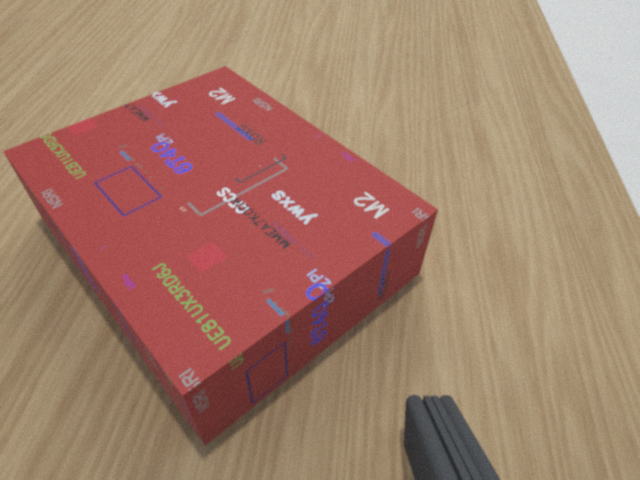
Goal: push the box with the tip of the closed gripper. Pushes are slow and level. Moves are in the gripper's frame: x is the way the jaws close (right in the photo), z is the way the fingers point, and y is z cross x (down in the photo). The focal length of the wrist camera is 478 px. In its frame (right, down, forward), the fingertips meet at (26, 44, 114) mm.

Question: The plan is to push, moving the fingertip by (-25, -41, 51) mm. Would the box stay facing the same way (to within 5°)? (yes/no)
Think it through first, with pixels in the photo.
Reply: The push goes from (428, 423) to (320, 223).
In the photo, it goes mostly up.
The center of mass is at (217, 214). Projected to the push's height, it's at (219, 223).
The push's line passes right of the center of mass.
Pushing up, right of the center of mass, turns it counterclockwise.
Answer: no
